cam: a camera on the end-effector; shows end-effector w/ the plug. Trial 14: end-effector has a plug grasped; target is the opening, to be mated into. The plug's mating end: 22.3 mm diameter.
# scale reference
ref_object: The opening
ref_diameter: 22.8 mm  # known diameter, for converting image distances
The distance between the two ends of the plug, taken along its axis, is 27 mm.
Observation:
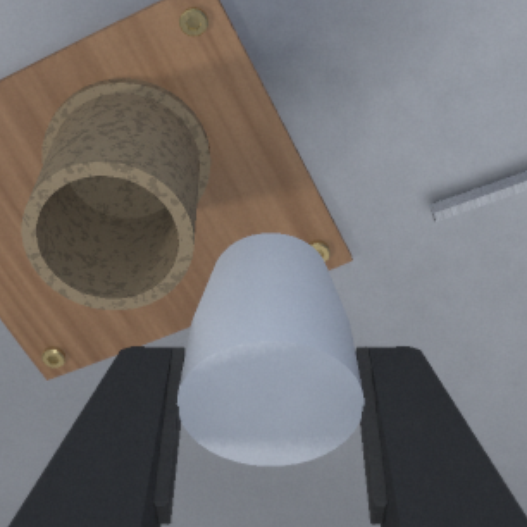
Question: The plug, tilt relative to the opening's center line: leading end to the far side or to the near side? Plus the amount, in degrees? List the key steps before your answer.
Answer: Leading end at [270, 279]
20 mm back along its center line: [270, 372]
If it were straight, that would be at [276, 363]
The difference has a component of 9.8 px to the far side
At about 5.8 px/mm, that's 9.8 / 5.8 = 1.7 mm
Its tail end leans asin(1.7 / 20) = 5° that way, so its leading end points to the near side
Final answer: 5° to the near side
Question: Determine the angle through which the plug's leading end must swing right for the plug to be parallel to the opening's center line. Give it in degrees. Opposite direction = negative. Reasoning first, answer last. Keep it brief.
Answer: Leading end at [270, 279]
20 mm back along its center line: [270, 372]
If it were straight, that would be at [276, 363]
The difference has a component of 4.8 px left
At about 7.58 px/mm, that's 4.8 / 7.58 = 0.6 mm
Its tail end leans asin(0.6 / 20) = 2° that way, so its leading end points right
Final answer: -2
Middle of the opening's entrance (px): [106, 239]
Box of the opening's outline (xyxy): [36, 176, 178, 298]
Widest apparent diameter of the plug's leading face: 115 px
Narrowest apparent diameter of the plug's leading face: 89 px
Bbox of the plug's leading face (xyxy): [213, 233, 327, 322]
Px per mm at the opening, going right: 6.3
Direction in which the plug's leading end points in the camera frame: [0.00, -0.43, 0.90]
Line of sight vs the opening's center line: 32°
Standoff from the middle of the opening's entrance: 8.0 mm
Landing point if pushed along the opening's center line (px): [268, 251]
